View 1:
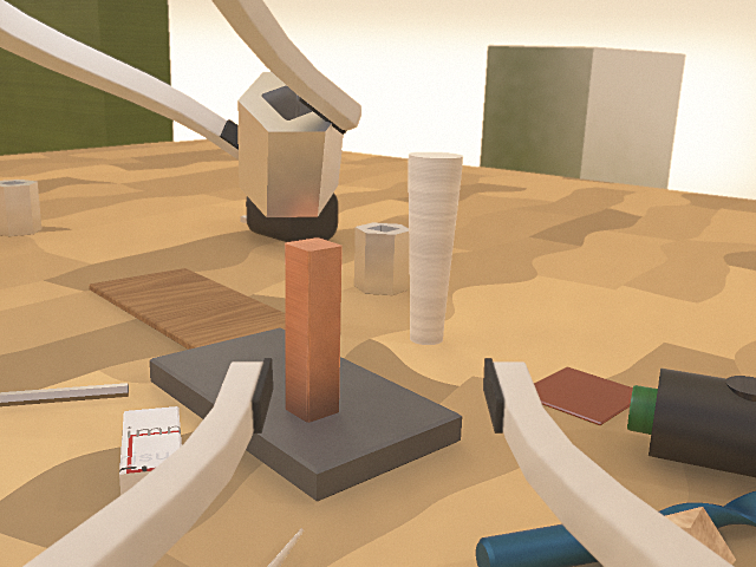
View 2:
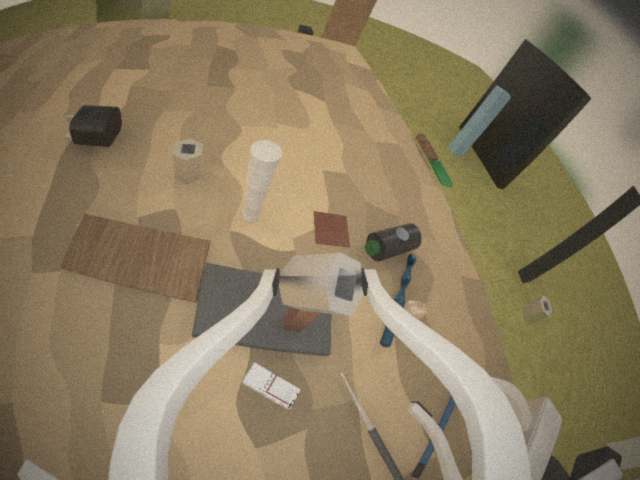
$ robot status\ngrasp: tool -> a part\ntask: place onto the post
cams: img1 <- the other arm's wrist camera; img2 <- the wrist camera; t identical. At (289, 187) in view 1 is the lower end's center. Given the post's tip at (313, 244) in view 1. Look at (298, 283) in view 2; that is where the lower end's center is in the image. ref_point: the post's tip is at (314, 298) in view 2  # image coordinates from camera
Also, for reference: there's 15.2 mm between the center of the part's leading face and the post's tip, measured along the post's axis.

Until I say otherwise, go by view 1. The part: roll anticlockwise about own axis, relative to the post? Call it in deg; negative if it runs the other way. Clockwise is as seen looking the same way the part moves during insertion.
0

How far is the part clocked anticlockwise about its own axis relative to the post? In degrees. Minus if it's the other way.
0

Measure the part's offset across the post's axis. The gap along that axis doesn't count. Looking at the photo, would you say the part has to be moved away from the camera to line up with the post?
No

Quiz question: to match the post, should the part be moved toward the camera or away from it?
Toward it

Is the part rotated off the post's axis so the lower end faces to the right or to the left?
Left

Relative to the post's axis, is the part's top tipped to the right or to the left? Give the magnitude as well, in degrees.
3° right

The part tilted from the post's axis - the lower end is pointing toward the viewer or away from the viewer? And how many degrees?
34° away

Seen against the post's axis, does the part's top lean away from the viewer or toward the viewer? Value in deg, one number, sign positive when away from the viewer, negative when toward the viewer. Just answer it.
-34
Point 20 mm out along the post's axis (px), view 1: (313, 177)
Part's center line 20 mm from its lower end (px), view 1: (291, 136)
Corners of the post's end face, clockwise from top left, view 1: (283, 243), (317, 237), (343, 245), (308, 251)
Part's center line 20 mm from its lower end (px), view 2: (325, 284)
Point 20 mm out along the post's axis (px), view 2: (325, 285)
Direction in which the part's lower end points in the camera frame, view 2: [-0.71, 0.08, 0.70]
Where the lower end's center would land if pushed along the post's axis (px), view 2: (291, 293)
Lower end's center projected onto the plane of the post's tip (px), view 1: (289, 235)
